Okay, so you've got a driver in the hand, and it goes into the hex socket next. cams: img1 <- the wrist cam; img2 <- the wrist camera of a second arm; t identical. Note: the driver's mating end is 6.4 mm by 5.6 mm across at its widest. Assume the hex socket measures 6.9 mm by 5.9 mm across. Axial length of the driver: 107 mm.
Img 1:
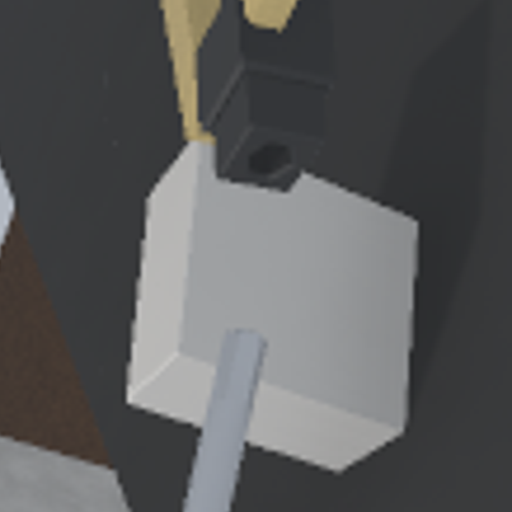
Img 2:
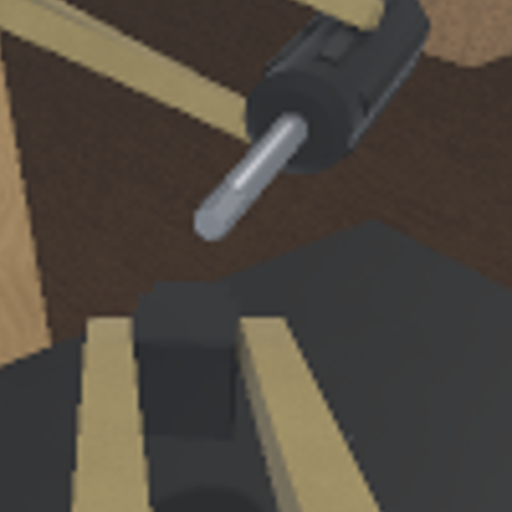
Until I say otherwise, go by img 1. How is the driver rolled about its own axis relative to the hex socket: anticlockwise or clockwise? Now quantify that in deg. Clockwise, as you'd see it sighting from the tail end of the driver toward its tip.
Can't tell exactly from this view: probably between 4° anticlockwise and 33° anticlockwise. I'd look again from closer, or from another side.

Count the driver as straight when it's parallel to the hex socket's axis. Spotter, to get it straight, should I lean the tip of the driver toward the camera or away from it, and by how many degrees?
Away from the camera, 14°

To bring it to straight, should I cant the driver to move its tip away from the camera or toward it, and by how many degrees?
Tip away from the camera, 14°

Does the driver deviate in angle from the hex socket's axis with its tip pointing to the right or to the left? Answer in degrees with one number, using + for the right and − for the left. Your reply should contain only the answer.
+17

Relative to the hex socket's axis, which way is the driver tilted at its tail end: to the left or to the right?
left
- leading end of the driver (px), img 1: x=246, y=335
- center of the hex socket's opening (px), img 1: x=270, y=162
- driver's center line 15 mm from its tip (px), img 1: x=222, y=440
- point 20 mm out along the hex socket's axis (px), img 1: x=278, y=283
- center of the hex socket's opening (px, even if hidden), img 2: x=190, y=318
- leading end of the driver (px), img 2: x=208, y=225
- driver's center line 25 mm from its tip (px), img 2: x=259, y=166
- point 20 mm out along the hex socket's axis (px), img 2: x=196, y=268
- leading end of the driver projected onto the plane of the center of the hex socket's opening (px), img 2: x=202, y=290
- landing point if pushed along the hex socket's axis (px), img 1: x=235, y=164

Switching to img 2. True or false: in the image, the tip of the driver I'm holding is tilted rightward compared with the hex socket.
False

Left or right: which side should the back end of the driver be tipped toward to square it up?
Left

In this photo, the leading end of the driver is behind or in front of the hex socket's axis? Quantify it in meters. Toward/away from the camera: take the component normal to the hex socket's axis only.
0.0049 m in front

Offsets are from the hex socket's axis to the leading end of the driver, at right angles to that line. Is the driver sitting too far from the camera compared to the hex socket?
No
